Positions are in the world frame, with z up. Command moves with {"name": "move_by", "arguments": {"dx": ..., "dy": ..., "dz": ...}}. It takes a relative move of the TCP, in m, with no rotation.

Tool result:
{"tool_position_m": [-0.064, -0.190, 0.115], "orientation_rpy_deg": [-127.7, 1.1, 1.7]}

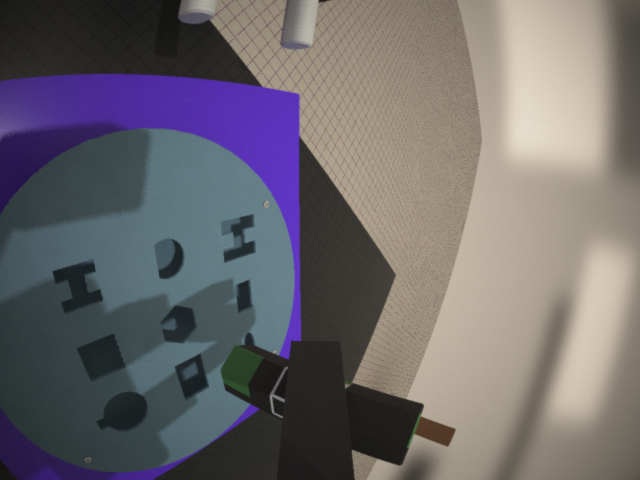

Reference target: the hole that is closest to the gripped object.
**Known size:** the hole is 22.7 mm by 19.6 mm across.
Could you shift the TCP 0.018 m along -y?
{"name": "move_by", "arguments": {"dx": 0.000, "dy": -0.018, "dz": 0.000}}
